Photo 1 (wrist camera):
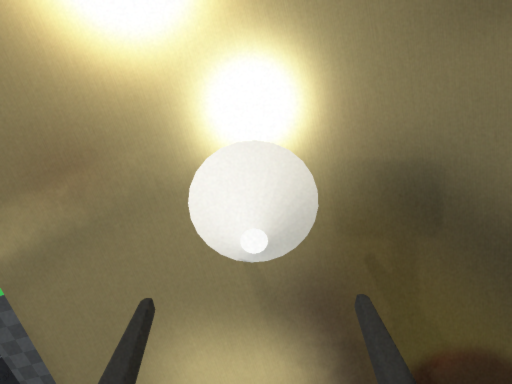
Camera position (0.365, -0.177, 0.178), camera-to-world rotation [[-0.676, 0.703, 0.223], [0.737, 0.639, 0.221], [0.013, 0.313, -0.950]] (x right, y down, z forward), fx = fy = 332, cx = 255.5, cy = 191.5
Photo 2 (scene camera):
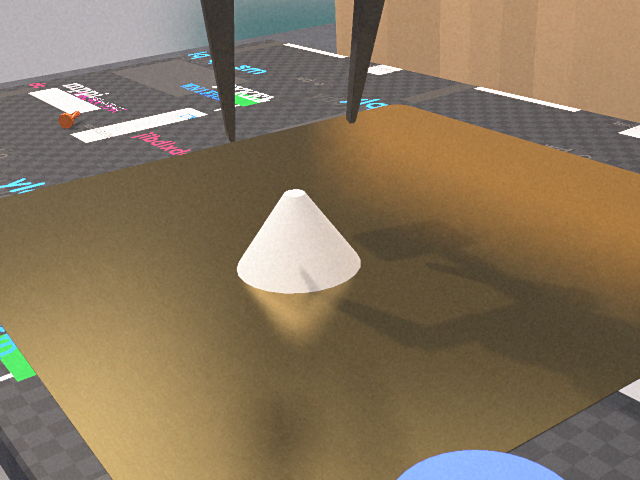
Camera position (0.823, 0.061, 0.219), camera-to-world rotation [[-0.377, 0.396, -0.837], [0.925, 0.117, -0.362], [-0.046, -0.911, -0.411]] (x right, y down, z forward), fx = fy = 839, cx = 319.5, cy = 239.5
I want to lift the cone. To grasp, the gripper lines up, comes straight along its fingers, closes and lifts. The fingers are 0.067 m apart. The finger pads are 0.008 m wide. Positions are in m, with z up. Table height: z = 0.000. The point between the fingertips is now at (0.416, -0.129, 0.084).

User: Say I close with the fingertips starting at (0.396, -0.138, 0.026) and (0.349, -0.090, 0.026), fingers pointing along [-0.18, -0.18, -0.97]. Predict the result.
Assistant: A finger hits the cone on the way in.
